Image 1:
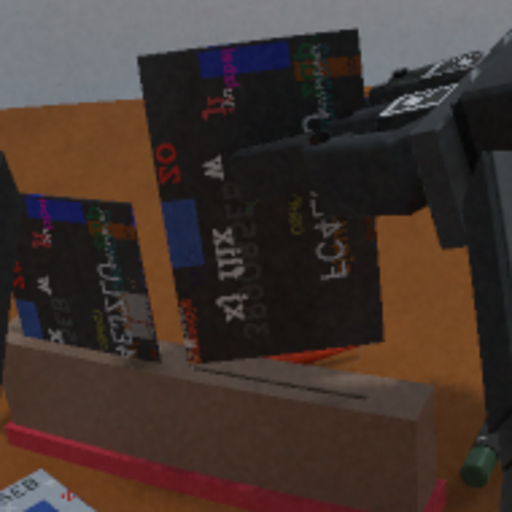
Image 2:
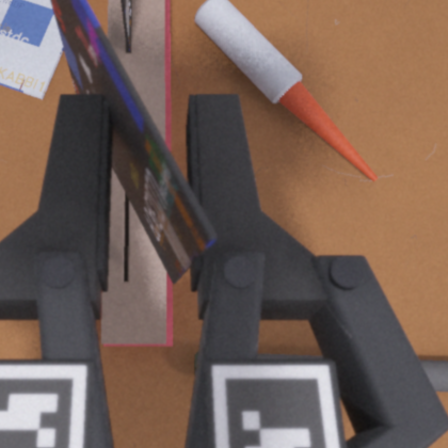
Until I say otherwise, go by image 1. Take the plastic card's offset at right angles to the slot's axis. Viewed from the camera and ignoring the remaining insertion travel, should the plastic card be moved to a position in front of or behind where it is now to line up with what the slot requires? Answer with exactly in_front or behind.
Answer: behind
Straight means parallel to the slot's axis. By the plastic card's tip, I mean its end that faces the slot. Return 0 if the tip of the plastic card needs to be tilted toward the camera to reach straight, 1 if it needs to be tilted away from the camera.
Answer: 1
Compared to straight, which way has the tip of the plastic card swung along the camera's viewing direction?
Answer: Toward the camera
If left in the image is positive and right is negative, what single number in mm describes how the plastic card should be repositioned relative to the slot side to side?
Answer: +3.8 mm
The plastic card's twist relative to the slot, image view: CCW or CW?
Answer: CCW
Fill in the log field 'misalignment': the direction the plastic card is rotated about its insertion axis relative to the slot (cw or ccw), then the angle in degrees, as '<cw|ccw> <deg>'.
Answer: ccw 28
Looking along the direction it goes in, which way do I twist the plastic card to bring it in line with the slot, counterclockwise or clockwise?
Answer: Twist it 28° clockwise.
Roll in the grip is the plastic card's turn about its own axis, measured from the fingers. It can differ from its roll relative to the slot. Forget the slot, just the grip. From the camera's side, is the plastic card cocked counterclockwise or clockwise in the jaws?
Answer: counterclockwise
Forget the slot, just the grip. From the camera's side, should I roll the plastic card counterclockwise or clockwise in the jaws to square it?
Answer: clockwise
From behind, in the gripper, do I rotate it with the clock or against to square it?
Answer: with
